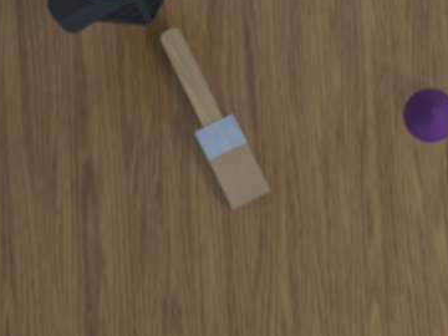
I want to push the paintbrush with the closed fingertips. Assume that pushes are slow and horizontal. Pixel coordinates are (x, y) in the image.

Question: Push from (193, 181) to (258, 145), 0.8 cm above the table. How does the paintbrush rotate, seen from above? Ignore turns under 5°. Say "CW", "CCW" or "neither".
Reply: CCW
